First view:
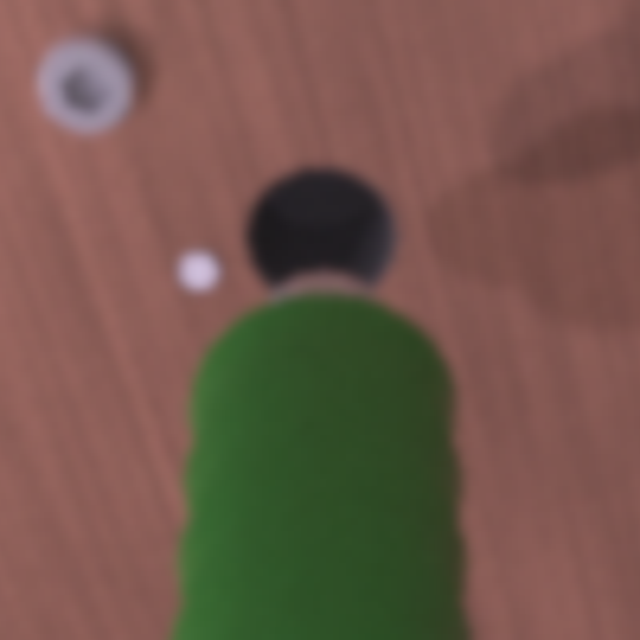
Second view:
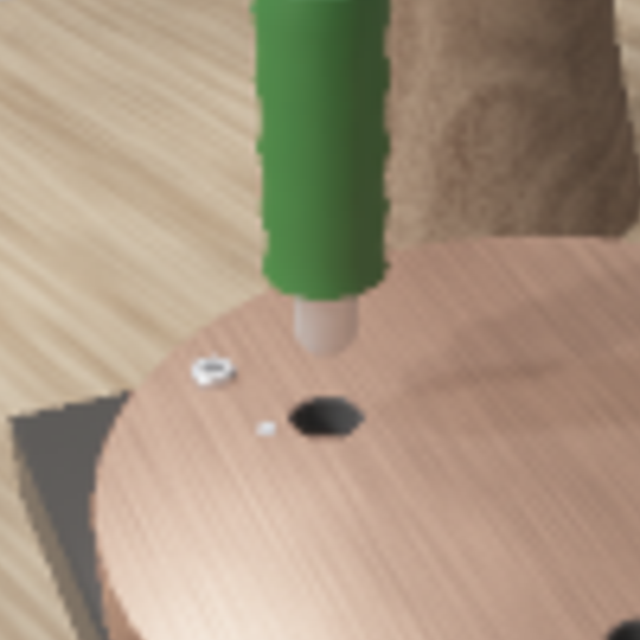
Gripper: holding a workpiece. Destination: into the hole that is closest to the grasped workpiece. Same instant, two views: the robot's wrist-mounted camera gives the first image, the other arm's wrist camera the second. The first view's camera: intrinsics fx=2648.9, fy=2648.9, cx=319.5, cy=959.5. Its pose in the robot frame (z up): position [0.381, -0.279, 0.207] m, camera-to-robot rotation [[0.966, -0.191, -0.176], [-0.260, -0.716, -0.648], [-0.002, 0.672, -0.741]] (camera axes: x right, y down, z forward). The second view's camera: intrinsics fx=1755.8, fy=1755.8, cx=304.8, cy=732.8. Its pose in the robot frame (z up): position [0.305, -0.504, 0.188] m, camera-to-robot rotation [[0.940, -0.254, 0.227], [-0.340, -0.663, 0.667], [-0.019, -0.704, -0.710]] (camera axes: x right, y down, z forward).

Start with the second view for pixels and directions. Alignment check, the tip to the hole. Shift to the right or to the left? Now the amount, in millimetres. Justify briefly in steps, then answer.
Tip at (326, 341), hole at (325, 417)
Gap along the axis ≈ 10.0 mm
Pushed straight in, it lands at (327, 416)
Its miss has a component of 1.7 px to the right
Scale that way ≈ 8.69 px/mm
Offset = 1.7 / 8.69 = 0.2 mm
Answer: 0.2 mm left
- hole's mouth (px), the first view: (321, 238)
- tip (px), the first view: (325, 323)
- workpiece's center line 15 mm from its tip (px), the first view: (323, 474)
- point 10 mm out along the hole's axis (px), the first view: (320, 326)
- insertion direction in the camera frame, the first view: [0.00, -0.67, 0.74]
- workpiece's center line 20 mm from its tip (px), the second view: (324, 173)
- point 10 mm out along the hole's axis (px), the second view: (324, 342)
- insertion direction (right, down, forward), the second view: [0.02, 0.70, 0.71]
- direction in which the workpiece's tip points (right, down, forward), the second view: [0.02, 0.70, 0.71]
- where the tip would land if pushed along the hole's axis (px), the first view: (325, 234)
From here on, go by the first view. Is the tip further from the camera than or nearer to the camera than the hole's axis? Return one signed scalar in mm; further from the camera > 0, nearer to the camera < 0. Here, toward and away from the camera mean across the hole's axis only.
-0.2
